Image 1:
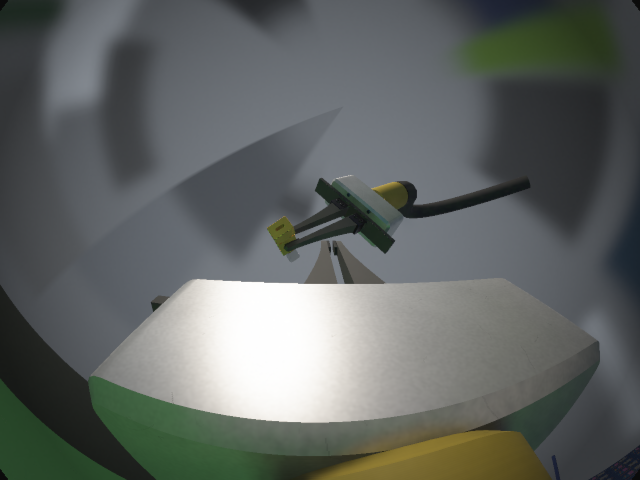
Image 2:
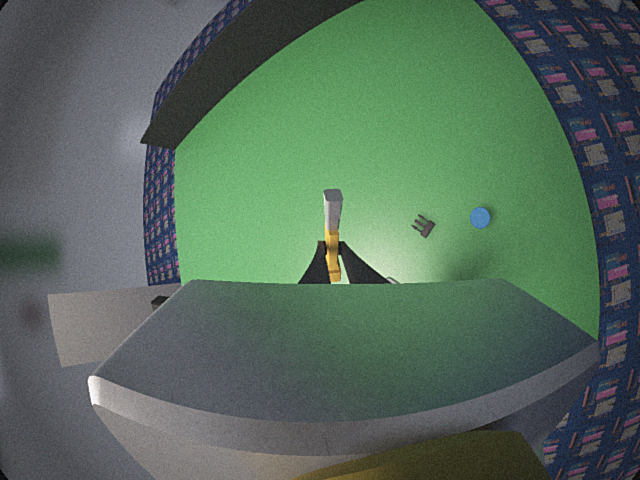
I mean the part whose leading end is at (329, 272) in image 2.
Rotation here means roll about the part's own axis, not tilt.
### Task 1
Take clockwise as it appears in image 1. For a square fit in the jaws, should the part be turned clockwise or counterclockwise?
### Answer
counterclockwise
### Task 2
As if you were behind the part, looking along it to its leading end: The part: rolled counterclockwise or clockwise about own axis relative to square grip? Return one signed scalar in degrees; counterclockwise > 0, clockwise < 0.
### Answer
+6
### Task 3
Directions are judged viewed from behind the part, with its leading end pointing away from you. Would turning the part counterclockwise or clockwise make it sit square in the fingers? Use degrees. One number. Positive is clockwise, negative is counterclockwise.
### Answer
+6
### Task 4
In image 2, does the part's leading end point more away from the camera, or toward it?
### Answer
away
